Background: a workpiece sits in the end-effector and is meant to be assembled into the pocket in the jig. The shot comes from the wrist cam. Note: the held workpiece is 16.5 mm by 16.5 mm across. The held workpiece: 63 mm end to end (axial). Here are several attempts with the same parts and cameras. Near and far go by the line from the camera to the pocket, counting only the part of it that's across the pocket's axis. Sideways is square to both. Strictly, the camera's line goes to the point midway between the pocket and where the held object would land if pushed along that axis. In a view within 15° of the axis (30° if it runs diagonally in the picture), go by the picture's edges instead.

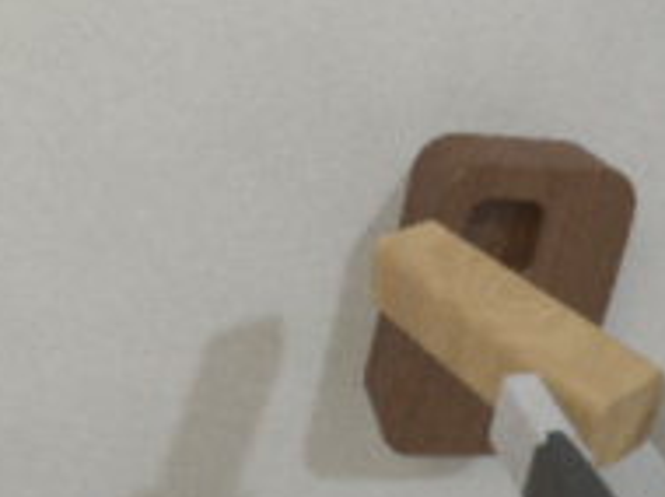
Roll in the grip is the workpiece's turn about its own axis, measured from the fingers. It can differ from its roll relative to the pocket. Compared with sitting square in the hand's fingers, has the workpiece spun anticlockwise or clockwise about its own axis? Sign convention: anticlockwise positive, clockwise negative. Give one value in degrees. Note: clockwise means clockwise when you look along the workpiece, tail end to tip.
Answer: 5.0
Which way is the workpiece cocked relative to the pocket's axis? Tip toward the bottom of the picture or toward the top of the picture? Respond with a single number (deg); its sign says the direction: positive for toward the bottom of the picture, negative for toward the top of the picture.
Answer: -3.7
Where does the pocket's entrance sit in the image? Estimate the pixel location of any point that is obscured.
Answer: (503, 240)

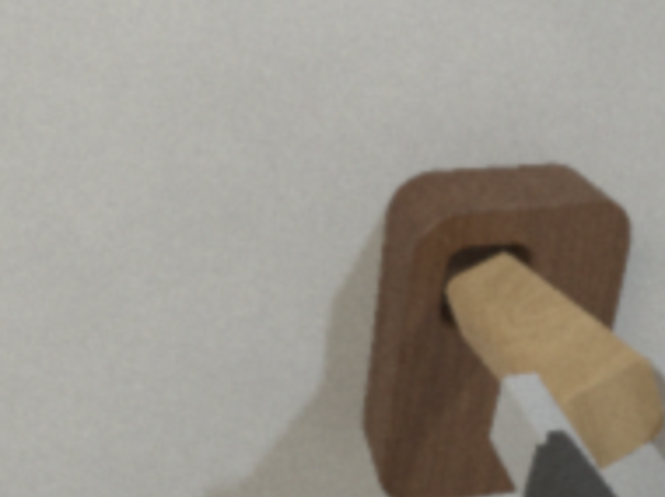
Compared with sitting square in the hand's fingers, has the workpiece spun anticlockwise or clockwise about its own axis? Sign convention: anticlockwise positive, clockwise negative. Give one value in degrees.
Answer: 24.4
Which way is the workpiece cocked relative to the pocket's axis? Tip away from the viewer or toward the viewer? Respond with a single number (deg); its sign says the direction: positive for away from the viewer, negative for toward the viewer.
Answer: 9.0
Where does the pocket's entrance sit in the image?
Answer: (487, 287)

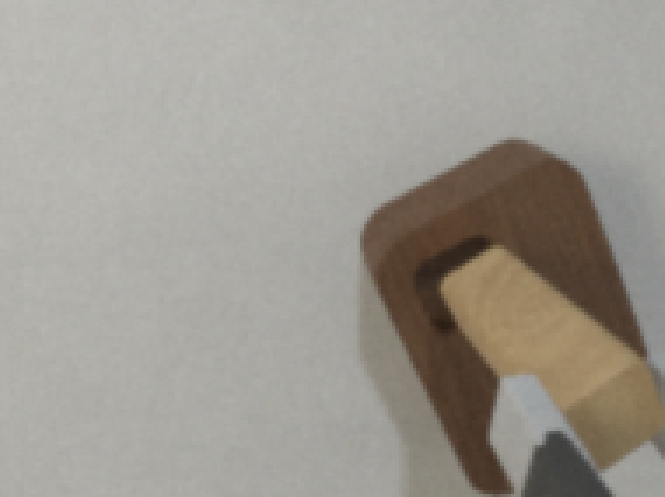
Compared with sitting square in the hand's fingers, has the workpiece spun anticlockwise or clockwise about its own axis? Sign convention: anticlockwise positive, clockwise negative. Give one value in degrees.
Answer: 30.5
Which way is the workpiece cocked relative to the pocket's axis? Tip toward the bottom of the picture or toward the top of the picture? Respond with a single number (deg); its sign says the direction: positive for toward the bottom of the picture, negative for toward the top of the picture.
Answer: 1.4
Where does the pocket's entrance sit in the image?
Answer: (464, 286)

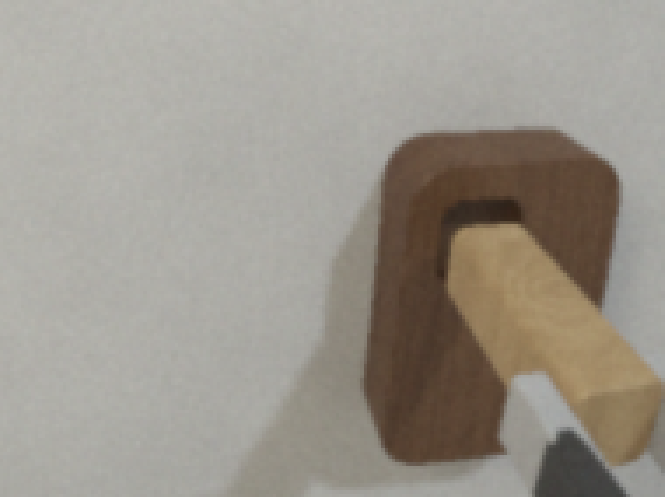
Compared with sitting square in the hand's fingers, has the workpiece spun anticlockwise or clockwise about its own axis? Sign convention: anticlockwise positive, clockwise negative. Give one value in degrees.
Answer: 0.0
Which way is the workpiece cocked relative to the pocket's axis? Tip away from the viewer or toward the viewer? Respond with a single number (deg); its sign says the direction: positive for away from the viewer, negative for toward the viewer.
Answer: -0.8
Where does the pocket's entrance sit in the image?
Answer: (481, 241)

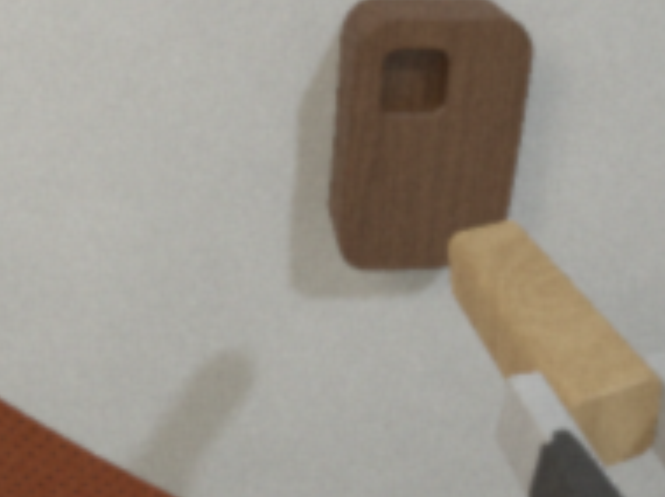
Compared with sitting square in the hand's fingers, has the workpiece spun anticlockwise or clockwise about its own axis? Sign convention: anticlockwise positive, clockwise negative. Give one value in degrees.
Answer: 10.3
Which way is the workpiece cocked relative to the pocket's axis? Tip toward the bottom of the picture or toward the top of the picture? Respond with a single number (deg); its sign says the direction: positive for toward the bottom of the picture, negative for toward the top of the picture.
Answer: 7.1
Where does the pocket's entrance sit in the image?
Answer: (415, 83)

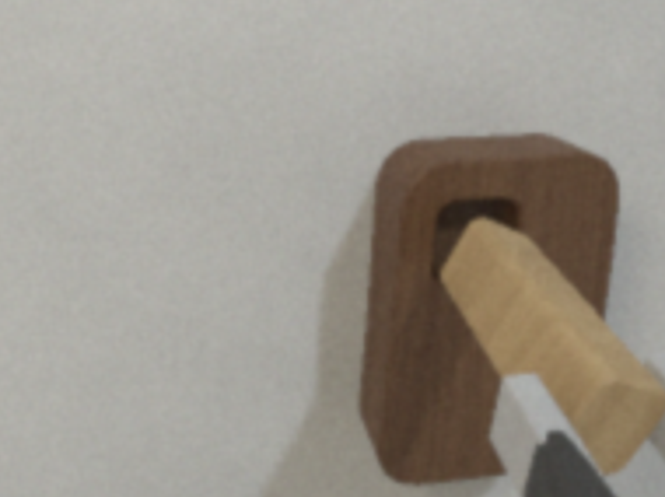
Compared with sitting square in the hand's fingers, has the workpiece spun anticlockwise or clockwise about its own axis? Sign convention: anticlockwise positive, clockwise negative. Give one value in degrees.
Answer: -25.5
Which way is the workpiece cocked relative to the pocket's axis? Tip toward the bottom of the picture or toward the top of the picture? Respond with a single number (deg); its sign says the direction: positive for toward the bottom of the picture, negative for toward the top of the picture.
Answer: -6.4
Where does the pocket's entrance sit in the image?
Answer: (477, 243)

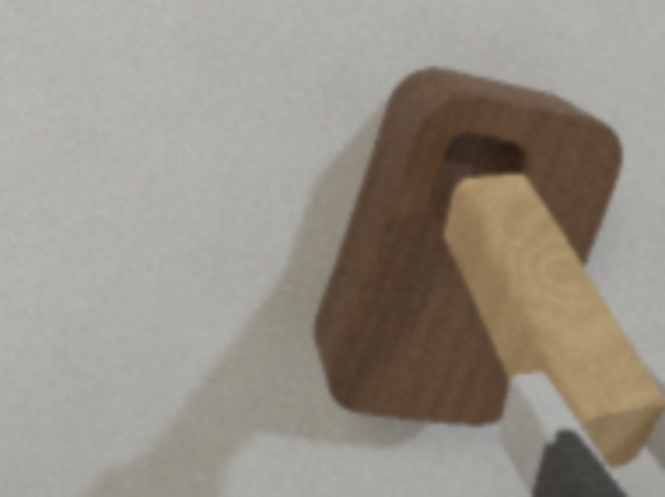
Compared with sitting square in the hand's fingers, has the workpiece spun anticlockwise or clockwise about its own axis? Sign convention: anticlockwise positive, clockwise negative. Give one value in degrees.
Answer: -0.4
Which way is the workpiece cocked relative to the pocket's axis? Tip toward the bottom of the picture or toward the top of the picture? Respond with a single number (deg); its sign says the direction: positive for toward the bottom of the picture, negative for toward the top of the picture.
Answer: -14.4
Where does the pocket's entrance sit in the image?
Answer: (480, 181)
